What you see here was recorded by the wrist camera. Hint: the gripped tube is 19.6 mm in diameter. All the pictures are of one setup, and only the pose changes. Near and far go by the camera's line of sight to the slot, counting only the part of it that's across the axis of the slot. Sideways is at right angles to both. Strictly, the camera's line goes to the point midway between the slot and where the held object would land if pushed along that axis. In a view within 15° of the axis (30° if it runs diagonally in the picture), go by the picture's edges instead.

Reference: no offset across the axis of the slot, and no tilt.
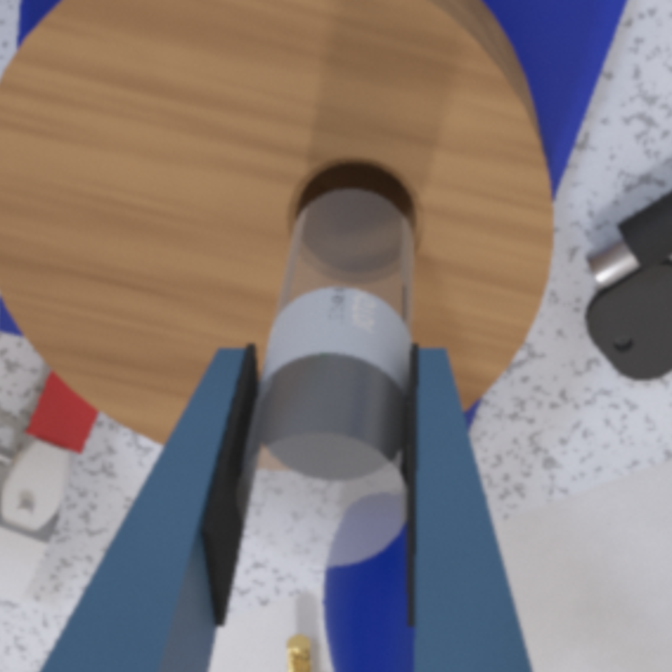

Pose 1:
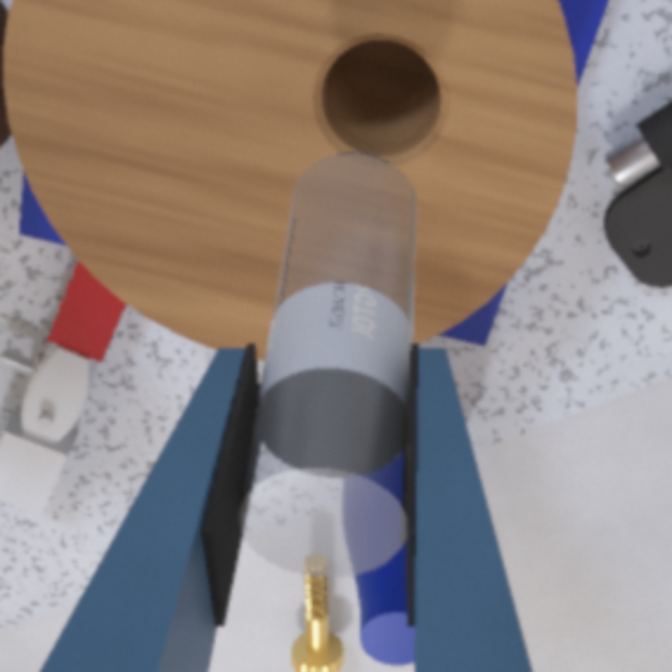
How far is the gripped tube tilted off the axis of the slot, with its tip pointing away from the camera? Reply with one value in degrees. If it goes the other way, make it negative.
-10
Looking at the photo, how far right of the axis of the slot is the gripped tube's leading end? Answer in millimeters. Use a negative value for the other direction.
-2
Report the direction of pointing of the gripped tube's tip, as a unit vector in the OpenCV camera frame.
[0.01, -0.70, 0.71]
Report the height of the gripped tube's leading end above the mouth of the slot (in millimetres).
21 mm

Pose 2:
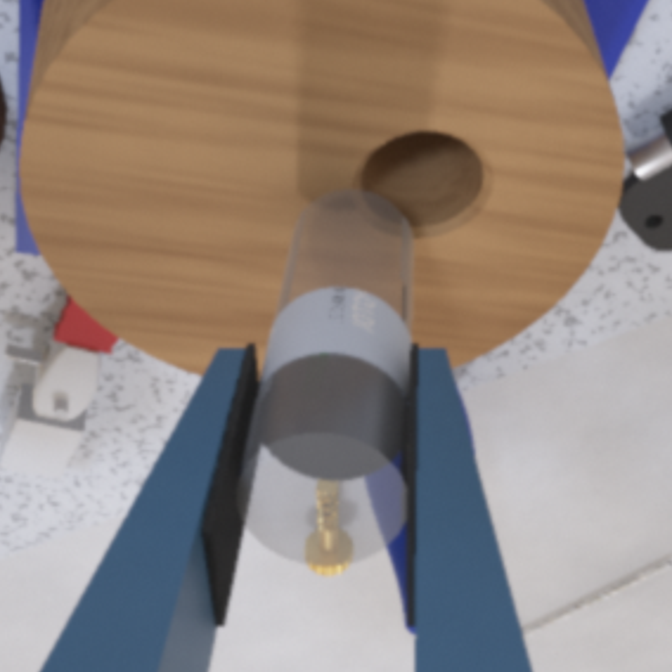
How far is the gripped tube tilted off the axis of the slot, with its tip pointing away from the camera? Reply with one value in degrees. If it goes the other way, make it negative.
19
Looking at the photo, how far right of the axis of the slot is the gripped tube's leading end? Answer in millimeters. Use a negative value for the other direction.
-12
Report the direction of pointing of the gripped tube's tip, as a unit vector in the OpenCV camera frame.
[0.00, -0.57, 0.82]
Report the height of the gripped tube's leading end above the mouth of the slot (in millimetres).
6 mm

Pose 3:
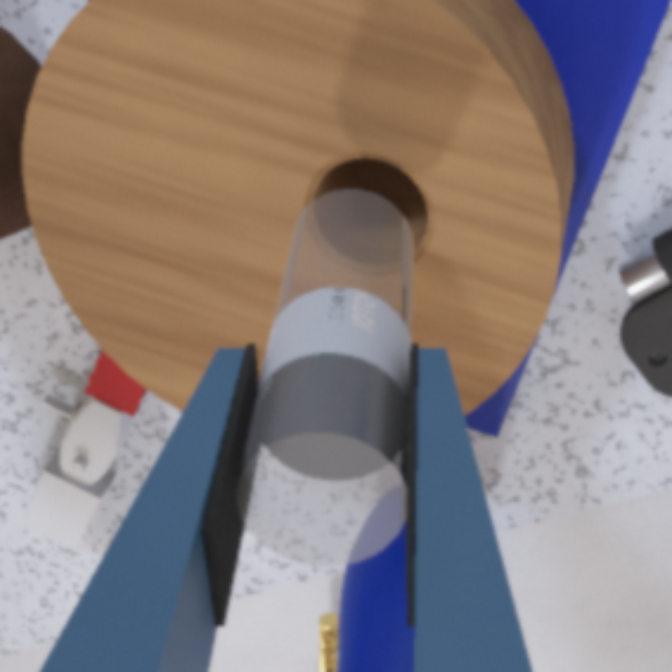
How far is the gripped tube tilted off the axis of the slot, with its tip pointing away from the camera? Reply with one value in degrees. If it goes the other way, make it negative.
4
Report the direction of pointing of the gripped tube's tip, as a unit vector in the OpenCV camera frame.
[0.00, -0.57, 0.82]
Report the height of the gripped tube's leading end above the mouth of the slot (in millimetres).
14 mm

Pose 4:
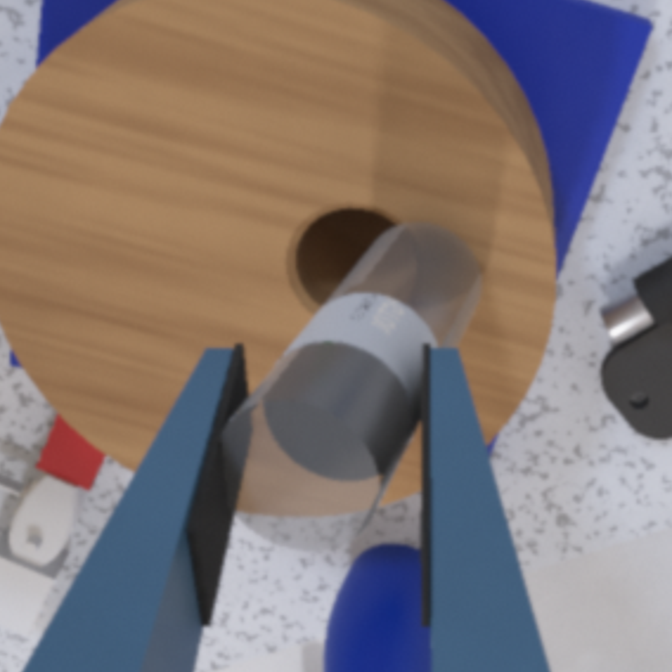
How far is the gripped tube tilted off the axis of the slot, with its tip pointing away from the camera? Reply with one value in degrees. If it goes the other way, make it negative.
3
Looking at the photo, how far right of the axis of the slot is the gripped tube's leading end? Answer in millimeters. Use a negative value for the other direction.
11
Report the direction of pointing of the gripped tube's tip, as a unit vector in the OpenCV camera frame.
[0.22, -0.45, 0.87]
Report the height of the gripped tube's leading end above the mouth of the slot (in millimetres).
2 mm

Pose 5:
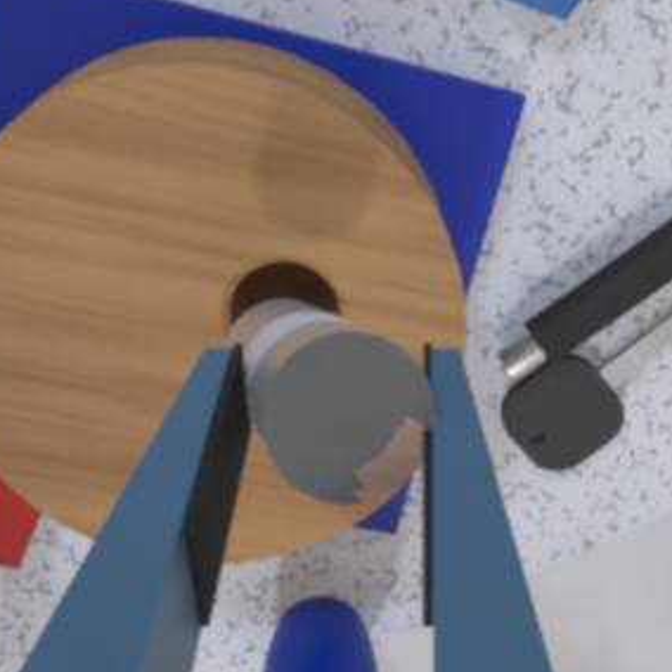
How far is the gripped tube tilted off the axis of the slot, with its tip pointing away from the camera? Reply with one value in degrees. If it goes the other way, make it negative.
18
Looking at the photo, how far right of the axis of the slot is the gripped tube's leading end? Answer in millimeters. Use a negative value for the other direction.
0
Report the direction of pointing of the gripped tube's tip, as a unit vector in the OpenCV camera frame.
[-0.23, -0.16, 0.96]
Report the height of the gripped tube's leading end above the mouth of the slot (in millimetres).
19 mm

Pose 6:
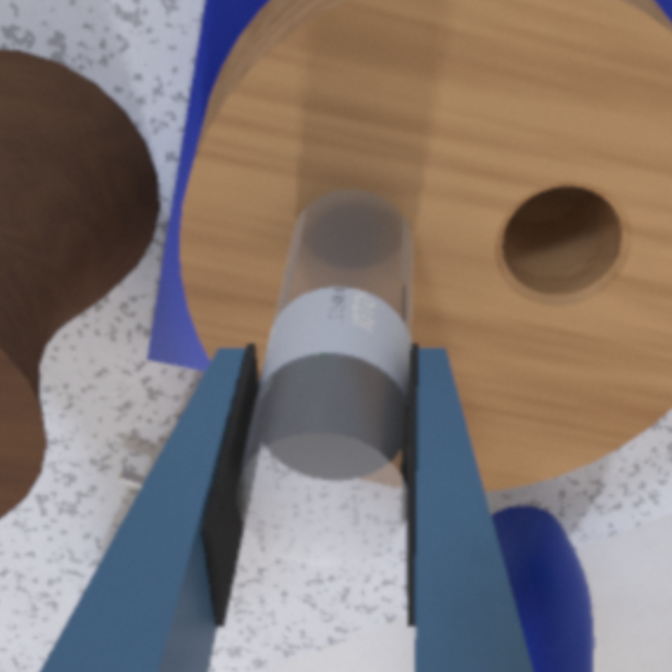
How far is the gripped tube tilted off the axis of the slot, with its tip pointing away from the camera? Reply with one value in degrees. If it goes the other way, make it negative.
1
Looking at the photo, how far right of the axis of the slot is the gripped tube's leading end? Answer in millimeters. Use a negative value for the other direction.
-34
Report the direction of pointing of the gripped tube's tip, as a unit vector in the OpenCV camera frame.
[0.00, -0.57, 0.82]
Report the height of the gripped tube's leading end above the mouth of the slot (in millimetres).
3 mm

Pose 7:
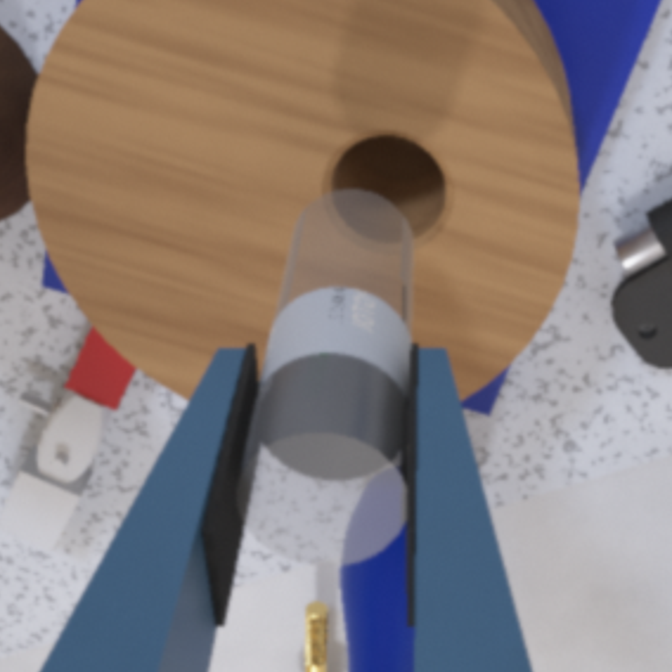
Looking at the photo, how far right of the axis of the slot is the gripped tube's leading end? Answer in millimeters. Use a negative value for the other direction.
-4
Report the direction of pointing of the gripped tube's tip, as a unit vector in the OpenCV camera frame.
[0.00, -0.57, 0.82]
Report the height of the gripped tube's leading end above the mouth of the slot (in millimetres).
17 mm
